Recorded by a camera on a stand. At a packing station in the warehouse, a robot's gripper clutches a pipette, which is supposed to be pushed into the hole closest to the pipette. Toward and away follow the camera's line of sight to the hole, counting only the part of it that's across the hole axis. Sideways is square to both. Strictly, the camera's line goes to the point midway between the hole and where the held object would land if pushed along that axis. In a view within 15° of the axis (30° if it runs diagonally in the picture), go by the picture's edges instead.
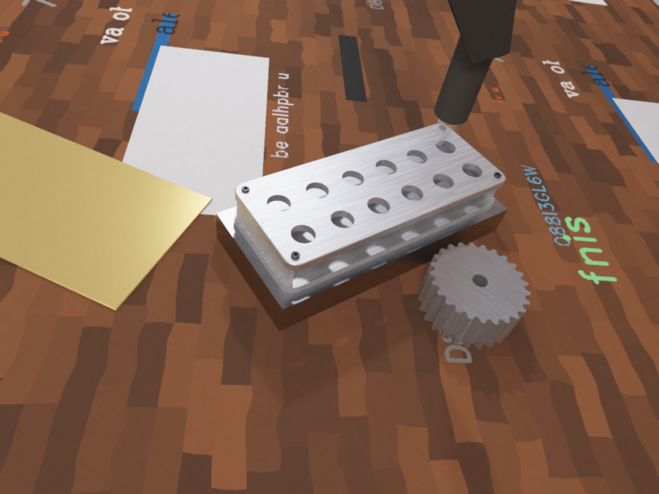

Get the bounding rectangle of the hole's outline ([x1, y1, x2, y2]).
[401, 185, 423, 200]

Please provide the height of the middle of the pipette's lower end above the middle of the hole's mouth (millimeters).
36

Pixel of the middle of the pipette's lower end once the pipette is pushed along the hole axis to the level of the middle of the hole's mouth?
(417, 200)

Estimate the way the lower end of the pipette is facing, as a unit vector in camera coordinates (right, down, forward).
[-0.13, 0.62, 0.77]

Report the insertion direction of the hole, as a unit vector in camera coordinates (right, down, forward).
[-0.15, 0.66, 0.74]

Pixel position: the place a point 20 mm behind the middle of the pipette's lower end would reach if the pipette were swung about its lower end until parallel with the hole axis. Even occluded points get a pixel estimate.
(452, 108)

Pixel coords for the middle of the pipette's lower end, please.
(438, 144)

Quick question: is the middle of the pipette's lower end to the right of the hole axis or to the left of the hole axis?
Right

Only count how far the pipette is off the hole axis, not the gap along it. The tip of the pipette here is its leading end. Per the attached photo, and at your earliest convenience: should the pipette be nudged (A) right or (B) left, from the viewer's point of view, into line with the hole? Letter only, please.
B

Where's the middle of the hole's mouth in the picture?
(412, 192)

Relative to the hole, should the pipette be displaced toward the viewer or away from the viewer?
Away from the viewer

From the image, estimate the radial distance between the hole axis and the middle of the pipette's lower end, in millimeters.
6

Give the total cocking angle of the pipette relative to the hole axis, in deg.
3
